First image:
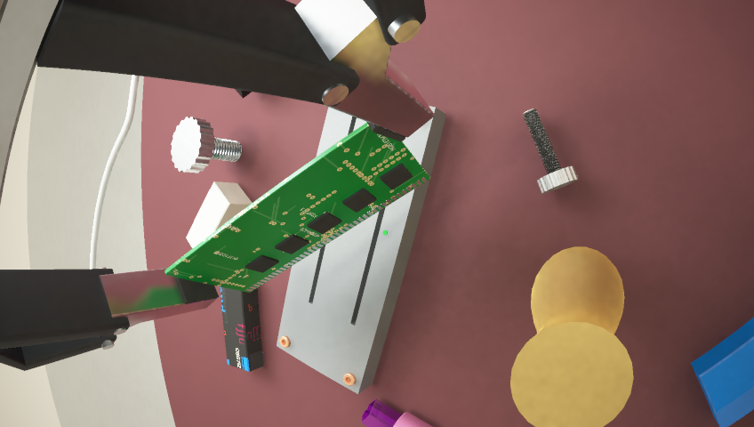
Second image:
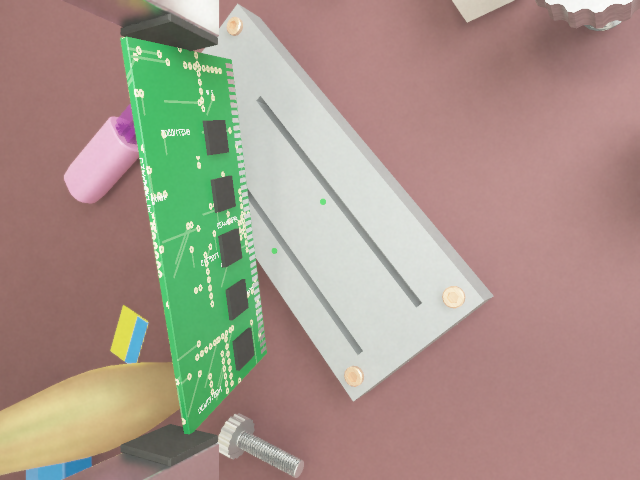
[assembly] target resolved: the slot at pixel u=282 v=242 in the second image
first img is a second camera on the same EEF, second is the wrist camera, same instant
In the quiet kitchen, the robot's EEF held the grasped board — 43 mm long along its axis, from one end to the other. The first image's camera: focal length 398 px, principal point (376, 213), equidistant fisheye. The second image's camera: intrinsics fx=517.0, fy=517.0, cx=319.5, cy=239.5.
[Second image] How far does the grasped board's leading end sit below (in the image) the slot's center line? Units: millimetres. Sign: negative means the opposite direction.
-8
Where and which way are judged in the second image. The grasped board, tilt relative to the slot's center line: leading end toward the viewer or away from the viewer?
away
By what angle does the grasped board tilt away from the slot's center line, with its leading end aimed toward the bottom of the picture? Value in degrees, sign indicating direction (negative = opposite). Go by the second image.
-12
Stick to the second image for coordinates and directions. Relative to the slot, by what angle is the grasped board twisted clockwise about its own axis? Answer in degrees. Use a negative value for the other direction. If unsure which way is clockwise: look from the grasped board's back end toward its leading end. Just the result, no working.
40
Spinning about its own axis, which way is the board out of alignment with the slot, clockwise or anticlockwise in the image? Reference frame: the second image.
It's out clockwise.
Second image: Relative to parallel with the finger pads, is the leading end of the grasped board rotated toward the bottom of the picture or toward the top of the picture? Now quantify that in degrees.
13 deg up
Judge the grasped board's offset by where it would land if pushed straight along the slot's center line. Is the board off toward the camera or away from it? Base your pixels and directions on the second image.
toward
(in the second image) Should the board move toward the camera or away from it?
away
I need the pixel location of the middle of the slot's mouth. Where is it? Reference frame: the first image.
(377, 229)
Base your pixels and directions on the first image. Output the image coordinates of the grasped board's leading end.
(331, 239)
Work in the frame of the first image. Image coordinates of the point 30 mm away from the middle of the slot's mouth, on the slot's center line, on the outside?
(333, 232)
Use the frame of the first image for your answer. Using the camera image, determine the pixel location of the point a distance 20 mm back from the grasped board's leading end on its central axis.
(300, 225)
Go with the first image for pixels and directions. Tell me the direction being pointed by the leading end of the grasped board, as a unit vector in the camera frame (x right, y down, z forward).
[0.39, 0.28, 0.88]
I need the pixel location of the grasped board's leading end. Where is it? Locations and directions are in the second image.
(248, 214)
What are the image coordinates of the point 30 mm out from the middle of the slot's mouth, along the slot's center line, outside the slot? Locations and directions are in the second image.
(220, 243)
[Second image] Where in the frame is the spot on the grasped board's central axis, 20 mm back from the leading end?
(213, 229)
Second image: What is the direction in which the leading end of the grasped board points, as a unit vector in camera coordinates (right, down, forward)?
[0.30, -0.22, 0.93]
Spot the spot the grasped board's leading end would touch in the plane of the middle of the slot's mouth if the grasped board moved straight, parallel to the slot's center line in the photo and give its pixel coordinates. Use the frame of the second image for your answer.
(287, 217)
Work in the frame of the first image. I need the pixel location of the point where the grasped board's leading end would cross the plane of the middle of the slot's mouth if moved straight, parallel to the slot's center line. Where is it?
(360, 236)
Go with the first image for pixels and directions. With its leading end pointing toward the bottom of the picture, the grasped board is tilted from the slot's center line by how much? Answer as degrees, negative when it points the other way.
16
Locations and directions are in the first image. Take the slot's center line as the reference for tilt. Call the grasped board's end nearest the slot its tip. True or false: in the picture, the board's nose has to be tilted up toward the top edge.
True
